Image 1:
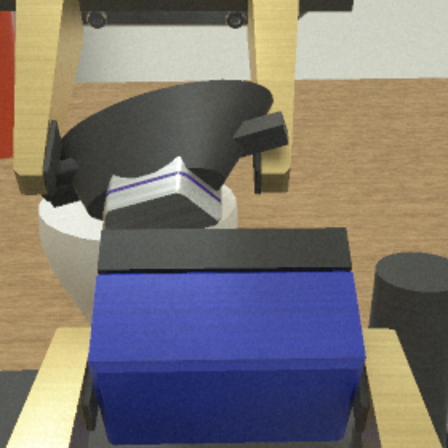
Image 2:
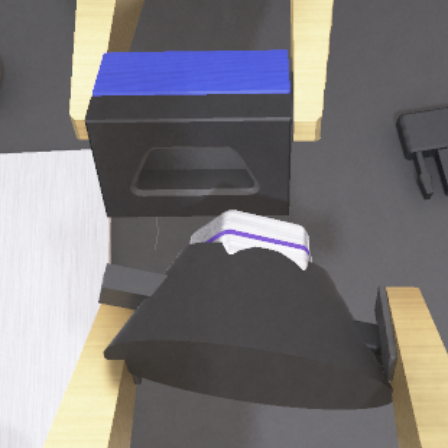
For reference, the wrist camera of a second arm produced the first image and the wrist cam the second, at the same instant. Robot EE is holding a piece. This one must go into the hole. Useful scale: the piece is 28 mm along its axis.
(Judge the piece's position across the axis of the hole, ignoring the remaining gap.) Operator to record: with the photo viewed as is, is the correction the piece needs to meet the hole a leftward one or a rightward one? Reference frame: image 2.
Leftward
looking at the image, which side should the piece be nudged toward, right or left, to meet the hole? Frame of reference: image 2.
left
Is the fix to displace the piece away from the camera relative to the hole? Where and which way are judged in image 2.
No
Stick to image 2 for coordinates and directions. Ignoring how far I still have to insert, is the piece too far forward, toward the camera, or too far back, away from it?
It's too far back.
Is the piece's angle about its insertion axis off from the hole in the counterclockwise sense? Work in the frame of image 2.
No.
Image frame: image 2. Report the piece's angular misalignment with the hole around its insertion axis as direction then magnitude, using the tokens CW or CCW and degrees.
CW 19
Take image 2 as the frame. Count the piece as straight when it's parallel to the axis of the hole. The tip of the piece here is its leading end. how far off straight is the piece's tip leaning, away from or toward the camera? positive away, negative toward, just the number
-7°
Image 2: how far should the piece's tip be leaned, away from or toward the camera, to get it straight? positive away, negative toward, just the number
+7°
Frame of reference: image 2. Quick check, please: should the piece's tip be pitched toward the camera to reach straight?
No
